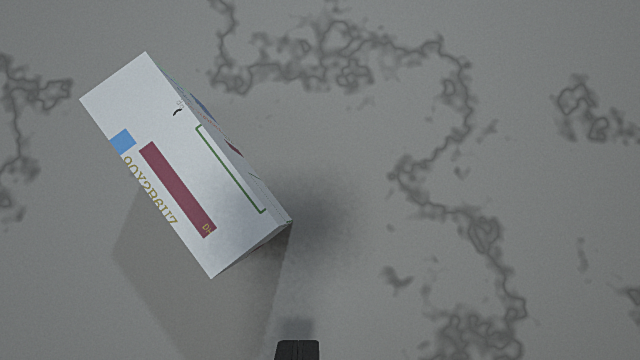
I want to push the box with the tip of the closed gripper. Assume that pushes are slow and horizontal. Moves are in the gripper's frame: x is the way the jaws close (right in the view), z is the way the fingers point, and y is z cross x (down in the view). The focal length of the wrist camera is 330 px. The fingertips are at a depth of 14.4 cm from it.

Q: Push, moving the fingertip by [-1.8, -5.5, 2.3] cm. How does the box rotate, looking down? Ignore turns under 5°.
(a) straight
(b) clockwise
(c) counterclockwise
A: c
